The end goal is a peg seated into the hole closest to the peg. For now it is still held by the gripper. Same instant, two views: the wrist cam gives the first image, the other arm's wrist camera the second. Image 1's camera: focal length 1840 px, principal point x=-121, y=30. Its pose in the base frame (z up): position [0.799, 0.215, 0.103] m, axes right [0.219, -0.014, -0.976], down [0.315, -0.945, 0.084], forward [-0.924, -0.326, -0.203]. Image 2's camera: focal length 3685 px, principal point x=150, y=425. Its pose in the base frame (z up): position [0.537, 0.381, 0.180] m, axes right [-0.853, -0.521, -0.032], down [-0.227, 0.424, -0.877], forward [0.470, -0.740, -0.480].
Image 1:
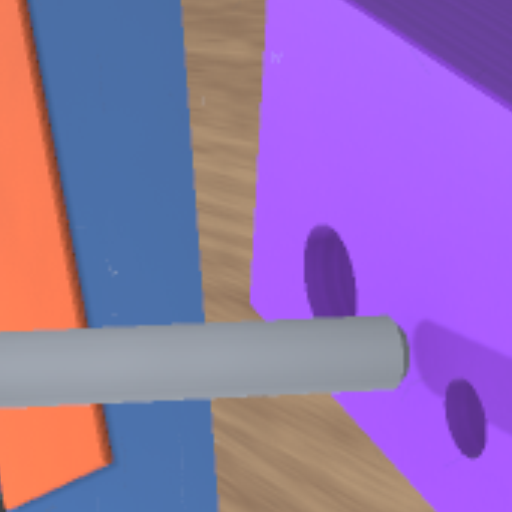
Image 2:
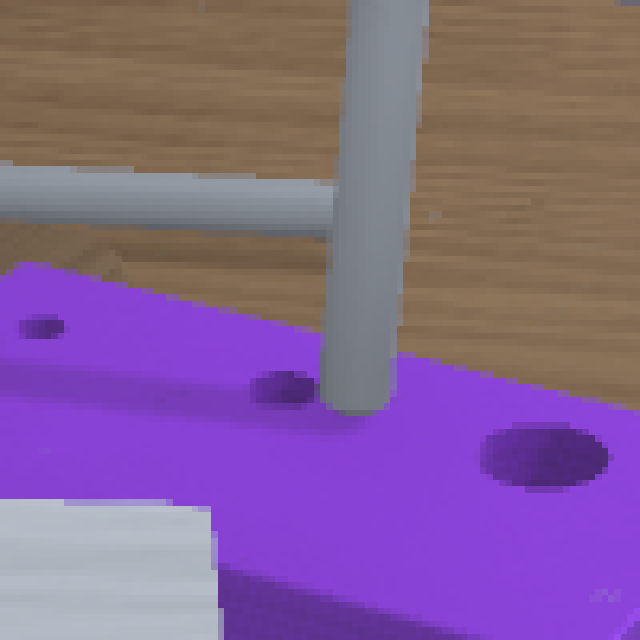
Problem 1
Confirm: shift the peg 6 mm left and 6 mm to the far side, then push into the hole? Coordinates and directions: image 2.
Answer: Not yet. Swing the peg's back end 5 degrees left and 4 degrees to the far side, pivoting on its tip. Then make that move, and push it straight in.
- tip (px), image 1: x=399, y=351
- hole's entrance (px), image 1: x=465, y=418
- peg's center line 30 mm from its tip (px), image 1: x=56, y=367
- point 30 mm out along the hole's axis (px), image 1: x=119, y=466
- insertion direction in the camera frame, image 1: [0.98, -0.08, 0.20]
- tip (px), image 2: x=354, y=402
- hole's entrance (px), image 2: x=282, y=389
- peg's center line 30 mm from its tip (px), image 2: x=381, y=92
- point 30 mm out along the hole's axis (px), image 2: x=276, y=72
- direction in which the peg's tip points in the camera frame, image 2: [-0.04, 0.84, 0.55]
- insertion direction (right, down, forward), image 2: [0.03, 0.88, 0.48]
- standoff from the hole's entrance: 2 mm
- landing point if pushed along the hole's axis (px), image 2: x=354, y=420
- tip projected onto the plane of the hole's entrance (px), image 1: x=418, y=349
